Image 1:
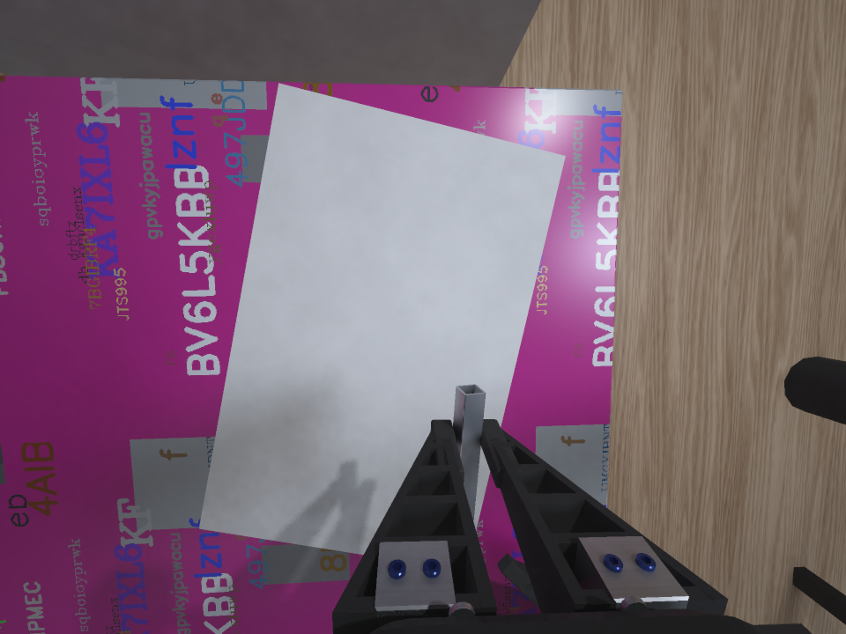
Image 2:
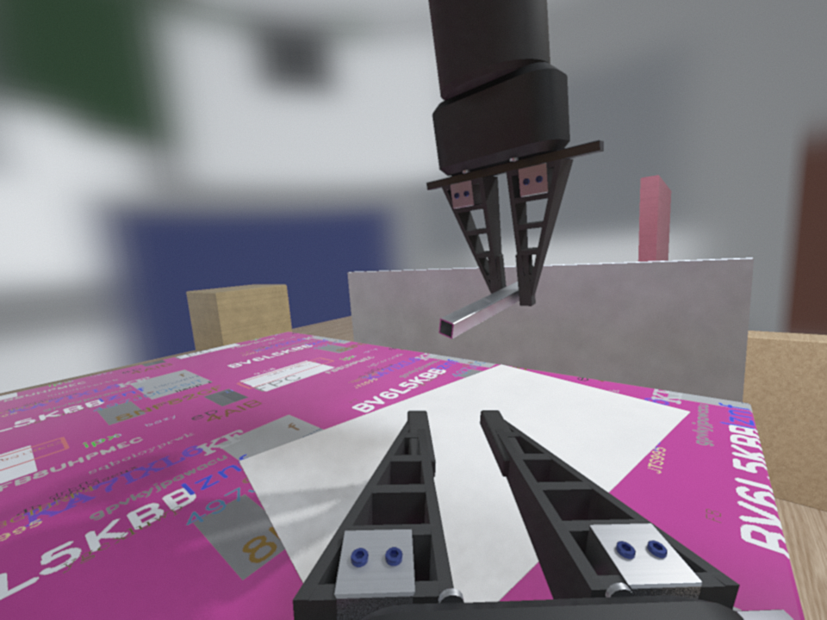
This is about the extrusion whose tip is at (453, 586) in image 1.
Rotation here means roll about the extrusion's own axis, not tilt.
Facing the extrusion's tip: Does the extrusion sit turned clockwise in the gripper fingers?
yes
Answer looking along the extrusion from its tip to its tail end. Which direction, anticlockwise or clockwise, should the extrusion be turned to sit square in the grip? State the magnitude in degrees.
anticlockwise, 16°
